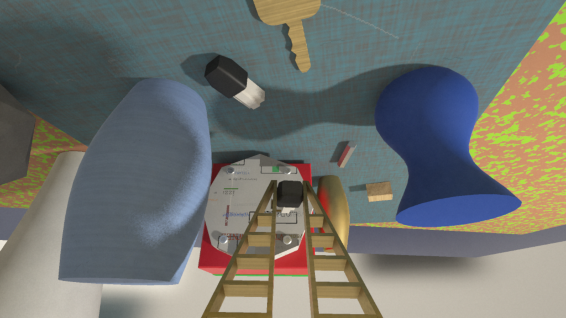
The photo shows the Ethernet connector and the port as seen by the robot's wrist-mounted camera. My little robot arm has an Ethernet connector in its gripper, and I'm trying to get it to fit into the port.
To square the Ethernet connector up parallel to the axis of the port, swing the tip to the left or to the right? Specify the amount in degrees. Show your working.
Tip at (285, 205)
30 mm back along its center line: (291, 190)
If it were straight, that would be at (285, 188)
The difference has a component of 6.1 px to the right
At about 1.76 px/mm, that's 6.1 / 1.76 = 3.5 mm
Its back end leans asin(3.5 / 30) = 7° that way, so its tip points to the left
So: Right, 7°

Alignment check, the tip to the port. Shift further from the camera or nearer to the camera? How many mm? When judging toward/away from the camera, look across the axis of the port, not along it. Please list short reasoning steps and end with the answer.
Tip at (285, 205), port at (279, 204)
Gap along the axis ≈ 14.6 mm
Pushed straight in, it lands at (285, 211)
Its miss has a component of 7.8 px nearer to the camera
Scale that way ≈ 1.34 px/mm
Offset = 7.8 / 1.34 = 5.8 mm
So: Further, 5.8 mm

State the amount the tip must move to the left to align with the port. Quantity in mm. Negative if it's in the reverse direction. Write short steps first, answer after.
Tip at (285, 205), port at (279, 204)
Gap along the axis ≈ 14.6 mm
Pushed straight in, it lands at (285, 211)
Its miss has a component of 5.7 px to the right
Scale that way ≈ 1.39 px/mm
Offset = 5.7 / 1.39 = 4.1 mm
So: 4.1
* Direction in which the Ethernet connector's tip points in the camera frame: [-0.11, 0.44, 0.89]
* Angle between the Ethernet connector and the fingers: 62°
